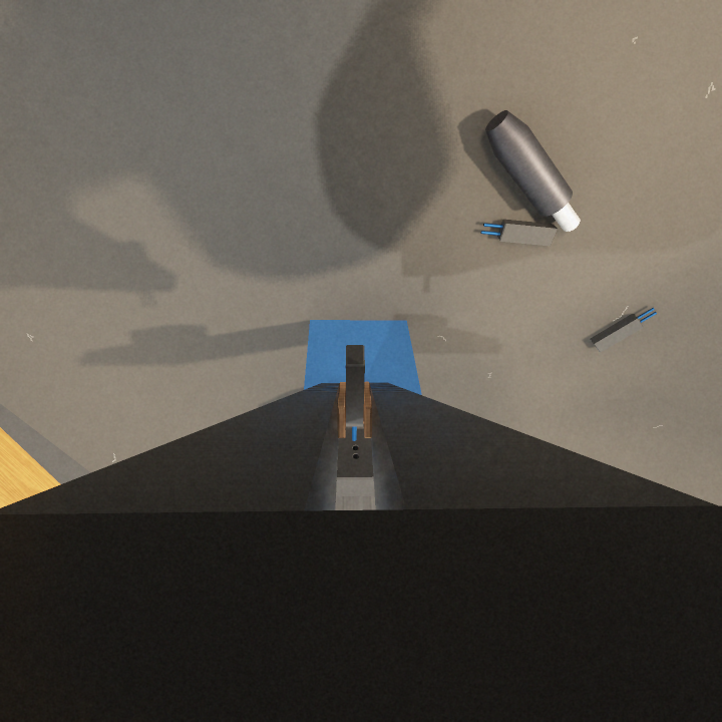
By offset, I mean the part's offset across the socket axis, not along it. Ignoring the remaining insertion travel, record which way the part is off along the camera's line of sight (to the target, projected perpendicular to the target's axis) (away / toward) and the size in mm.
Toward, 2.6 mm
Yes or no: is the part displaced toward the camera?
Yes
